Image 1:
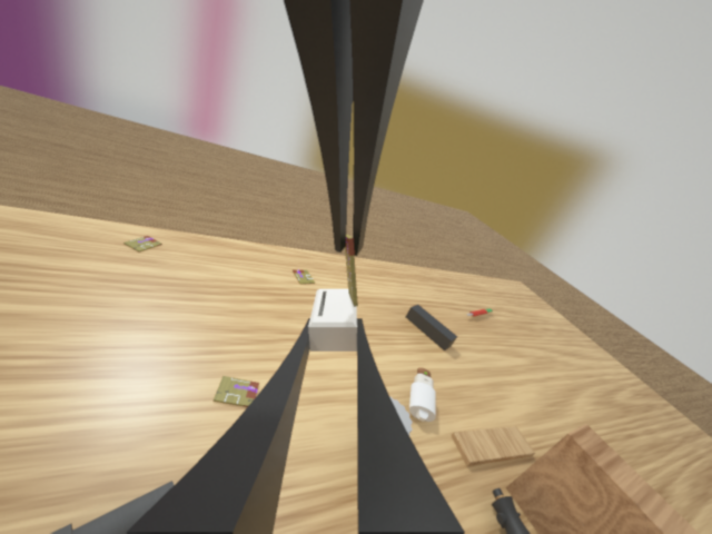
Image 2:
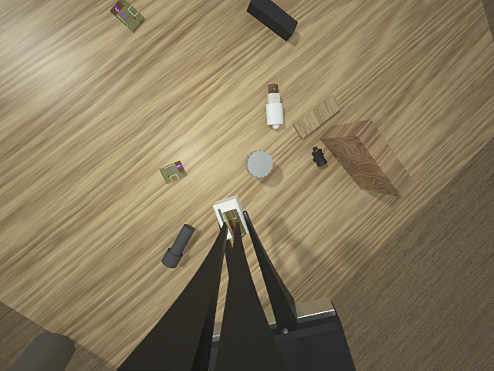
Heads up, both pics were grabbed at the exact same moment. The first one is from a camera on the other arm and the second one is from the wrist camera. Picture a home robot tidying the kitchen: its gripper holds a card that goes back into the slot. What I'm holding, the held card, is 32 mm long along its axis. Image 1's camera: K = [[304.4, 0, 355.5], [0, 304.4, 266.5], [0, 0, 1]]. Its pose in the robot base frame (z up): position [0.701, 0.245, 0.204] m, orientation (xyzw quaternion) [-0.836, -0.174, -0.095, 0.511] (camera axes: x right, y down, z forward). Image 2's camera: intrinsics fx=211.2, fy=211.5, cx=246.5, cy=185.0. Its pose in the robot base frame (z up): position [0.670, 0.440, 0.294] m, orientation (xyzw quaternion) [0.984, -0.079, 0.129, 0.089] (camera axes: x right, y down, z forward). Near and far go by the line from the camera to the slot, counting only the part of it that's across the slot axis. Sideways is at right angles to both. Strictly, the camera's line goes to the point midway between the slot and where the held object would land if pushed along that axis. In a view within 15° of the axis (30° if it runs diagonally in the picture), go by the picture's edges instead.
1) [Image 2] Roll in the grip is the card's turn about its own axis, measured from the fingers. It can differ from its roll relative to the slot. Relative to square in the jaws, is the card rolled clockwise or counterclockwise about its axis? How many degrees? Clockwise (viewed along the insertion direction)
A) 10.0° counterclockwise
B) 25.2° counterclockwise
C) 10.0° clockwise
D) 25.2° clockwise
B

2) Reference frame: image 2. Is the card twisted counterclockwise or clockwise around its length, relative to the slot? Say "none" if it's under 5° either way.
Counterclockwise

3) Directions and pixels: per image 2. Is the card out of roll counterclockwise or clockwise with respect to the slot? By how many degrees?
Counterclockwise, 7.8°

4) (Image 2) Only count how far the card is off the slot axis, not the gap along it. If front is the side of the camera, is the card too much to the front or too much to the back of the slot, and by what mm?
Too much to the front, 7.4 mm.

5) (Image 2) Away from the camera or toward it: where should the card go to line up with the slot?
Away from it

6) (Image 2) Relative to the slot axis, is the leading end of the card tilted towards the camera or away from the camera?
Away

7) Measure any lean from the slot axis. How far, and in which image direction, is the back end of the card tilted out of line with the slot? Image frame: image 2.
12.8° to the left
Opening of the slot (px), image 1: (322, 302)
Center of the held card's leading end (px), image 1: (352, 299)
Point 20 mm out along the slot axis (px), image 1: (320, 267)
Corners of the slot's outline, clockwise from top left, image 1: (322, 291), (327, 291), (322, 316), (317, 316)
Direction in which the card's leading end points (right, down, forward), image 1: [0.07, 0.98, 0.17]
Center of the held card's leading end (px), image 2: (240, 221)
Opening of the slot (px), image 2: (223, 221)
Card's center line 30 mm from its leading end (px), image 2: (230, 227)
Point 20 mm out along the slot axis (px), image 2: (218, 230)
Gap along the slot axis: 0.38 cm
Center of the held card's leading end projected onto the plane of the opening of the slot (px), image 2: (240, 219)
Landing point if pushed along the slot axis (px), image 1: (352, 306)
